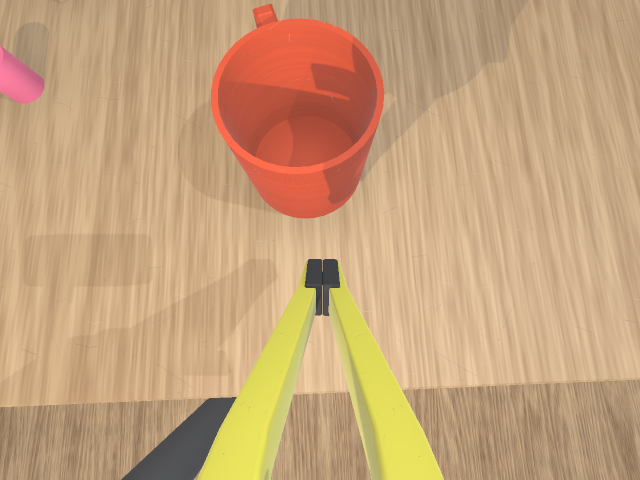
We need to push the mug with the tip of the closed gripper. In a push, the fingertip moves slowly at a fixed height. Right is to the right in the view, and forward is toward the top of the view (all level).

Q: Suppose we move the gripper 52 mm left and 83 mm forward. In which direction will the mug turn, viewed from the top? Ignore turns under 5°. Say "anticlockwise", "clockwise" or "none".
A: clockwise

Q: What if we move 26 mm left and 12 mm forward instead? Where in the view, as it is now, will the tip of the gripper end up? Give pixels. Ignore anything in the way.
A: (271, 249)

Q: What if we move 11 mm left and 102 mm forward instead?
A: (302, 91)

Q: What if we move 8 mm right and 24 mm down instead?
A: (336, 275)

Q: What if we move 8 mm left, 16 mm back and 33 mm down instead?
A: (309, 303)
